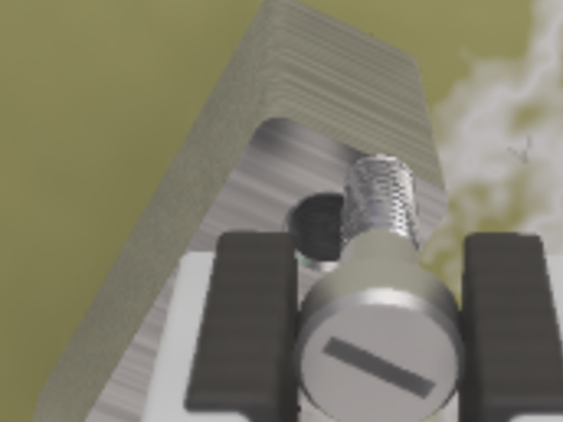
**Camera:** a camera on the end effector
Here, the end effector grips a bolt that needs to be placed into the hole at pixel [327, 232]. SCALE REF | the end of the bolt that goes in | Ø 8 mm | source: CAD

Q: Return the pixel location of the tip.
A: (380, 184)
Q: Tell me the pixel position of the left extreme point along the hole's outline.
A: (287, 236)
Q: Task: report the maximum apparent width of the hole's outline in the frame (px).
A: 80 px
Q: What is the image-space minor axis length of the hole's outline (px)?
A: 68 px
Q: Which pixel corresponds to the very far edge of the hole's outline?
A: (331, 265)
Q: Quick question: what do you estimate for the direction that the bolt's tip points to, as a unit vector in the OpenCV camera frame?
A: [0.01, -0.36, 0.93]
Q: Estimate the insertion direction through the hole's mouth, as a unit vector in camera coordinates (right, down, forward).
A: [-0.07, -0.36, 0.93]
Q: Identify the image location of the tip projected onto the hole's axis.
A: (328, 244)
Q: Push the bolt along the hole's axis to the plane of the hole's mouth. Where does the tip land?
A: (378, 172)
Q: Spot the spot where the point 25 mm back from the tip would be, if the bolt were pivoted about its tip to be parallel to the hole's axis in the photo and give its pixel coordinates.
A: (399, 331)
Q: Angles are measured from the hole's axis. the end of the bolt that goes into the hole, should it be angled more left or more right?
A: left
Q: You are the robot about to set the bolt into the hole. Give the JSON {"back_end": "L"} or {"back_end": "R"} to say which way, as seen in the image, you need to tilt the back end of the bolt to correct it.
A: {"back_end": "R"}
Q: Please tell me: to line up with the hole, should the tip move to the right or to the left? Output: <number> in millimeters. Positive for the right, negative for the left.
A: -6.2
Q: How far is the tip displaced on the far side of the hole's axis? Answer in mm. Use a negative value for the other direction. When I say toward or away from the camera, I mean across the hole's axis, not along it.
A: -7.0
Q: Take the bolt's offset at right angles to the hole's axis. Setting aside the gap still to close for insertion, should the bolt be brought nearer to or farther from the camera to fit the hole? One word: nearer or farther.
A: farther
